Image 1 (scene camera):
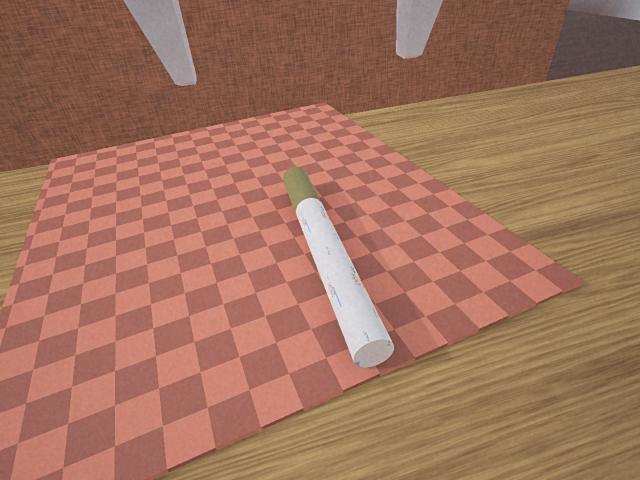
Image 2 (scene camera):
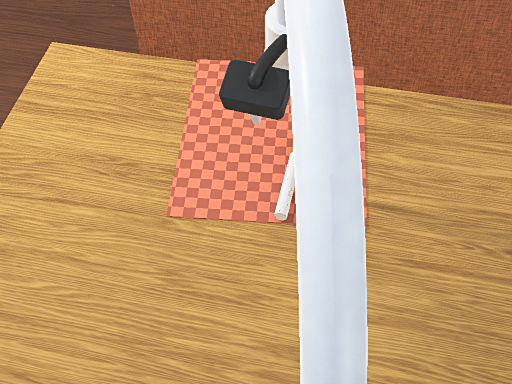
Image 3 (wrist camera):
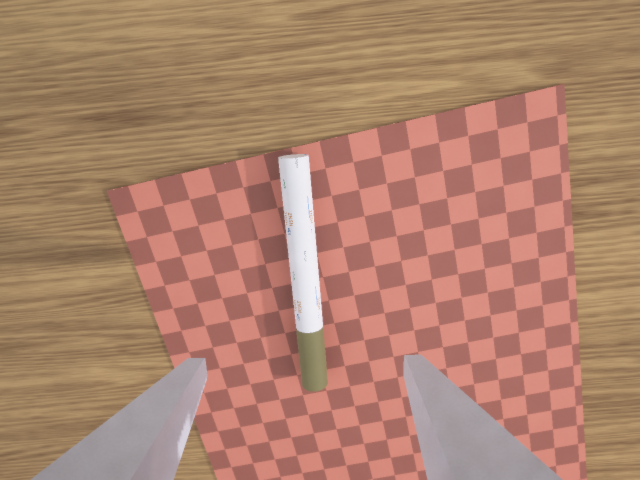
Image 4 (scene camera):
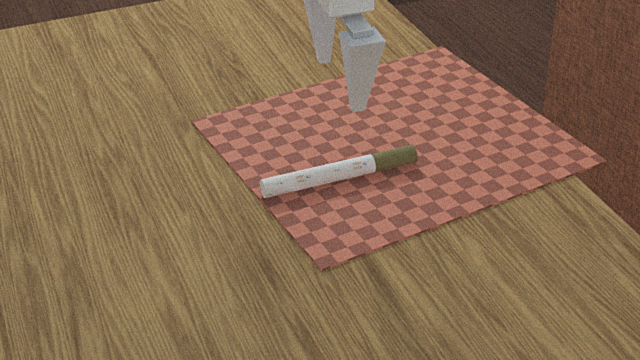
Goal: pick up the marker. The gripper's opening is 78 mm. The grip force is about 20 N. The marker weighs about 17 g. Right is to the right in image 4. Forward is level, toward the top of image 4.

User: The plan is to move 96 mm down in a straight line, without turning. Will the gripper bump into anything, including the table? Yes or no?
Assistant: Yes
